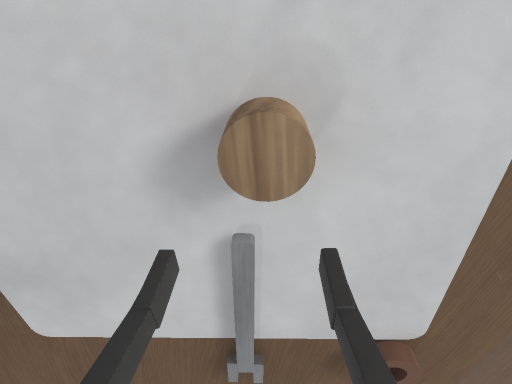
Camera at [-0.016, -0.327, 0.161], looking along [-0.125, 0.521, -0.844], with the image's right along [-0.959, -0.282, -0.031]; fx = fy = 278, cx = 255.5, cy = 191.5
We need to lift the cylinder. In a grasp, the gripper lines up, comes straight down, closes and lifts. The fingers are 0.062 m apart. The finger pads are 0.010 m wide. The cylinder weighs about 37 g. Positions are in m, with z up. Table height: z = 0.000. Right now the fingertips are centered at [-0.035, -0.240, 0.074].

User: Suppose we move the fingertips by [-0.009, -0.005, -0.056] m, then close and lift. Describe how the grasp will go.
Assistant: It slips out as the fingers close.

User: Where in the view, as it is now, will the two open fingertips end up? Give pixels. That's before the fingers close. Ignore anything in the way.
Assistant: [218, 189] and [321, 187]
